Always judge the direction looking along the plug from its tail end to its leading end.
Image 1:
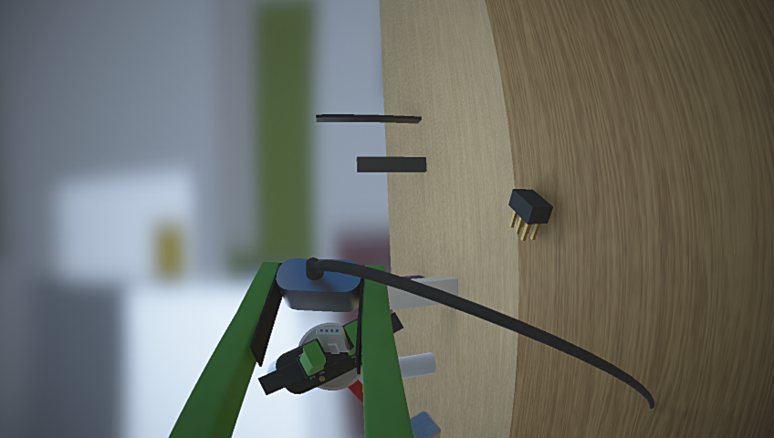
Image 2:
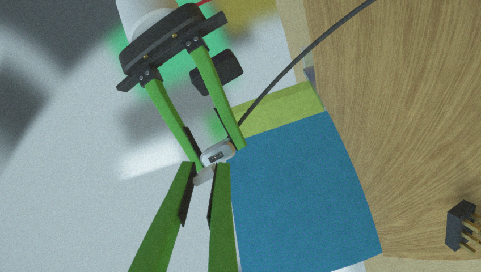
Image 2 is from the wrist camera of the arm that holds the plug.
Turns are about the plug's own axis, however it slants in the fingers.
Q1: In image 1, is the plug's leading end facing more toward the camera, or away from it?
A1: Toward

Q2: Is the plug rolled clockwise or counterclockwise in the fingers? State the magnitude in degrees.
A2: Counterclockwise, 30.8 degrees
